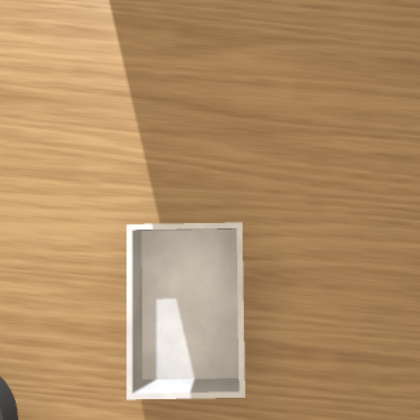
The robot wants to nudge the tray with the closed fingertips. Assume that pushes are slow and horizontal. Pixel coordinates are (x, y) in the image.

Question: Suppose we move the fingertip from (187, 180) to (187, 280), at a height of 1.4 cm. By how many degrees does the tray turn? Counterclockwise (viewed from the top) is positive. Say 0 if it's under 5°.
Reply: 0
